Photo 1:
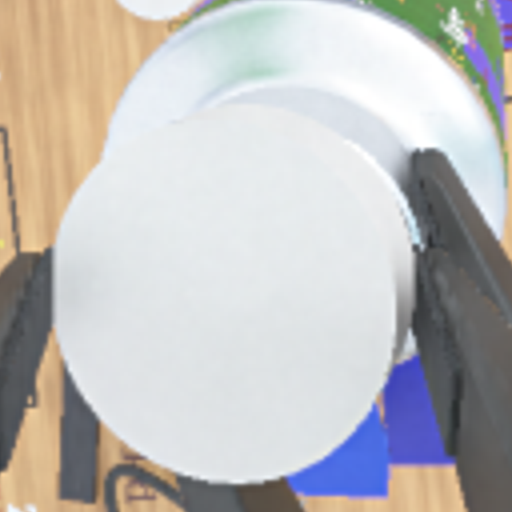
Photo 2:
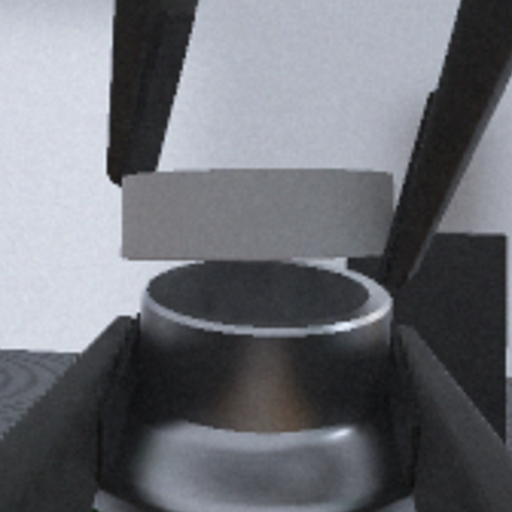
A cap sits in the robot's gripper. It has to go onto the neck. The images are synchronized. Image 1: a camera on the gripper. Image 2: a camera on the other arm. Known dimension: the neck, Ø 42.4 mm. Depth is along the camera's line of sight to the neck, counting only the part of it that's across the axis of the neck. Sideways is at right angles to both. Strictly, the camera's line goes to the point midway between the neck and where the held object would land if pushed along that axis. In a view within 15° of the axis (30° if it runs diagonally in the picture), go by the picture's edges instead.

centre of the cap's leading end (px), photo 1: (251, 271)
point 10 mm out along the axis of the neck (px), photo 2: (271, 230)
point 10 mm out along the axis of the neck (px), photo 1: (259, 295)
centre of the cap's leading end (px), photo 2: (260, 255)
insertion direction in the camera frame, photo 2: [-0.06, 1.00, 0.07]
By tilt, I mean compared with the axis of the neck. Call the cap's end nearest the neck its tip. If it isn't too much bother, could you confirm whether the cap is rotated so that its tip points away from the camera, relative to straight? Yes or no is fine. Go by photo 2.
No
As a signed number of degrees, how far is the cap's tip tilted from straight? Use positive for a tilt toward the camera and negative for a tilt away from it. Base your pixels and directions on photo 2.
+12°
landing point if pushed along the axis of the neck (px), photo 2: (258, 285)
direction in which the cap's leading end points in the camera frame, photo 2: [0.02, 0.99, -0.14]
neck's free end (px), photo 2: (268, 288)
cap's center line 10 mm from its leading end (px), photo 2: (260, 196)
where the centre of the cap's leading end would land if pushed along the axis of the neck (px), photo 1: (259, 253)
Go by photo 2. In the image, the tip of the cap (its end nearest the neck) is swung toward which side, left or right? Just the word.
right
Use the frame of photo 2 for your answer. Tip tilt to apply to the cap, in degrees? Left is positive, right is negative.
+3°
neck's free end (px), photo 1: (273, 260)
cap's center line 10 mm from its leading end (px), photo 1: (225, 293)
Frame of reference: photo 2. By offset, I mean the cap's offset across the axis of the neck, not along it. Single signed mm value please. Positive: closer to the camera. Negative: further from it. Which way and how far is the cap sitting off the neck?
-1.6
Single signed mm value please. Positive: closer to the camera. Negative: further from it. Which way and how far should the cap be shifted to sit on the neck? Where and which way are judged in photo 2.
1.6
